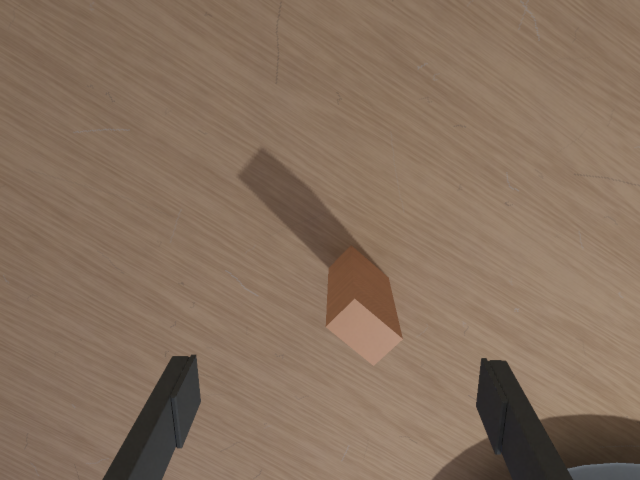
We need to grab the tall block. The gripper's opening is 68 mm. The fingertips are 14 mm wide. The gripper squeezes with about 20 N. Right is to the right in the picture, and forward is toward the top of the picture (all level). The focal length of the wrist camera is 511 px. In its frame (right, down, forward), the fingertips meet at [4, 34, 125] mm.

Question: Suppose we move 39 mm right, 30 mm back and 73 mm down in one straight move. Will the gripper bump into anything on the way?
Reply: No.

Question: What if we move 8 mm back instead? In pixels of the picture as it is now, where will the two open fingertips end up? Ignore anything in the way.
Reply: [201, 405] and [474, 409]

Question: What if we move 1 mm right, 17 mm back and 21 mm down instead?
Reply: [225, 387] and [458, 390]
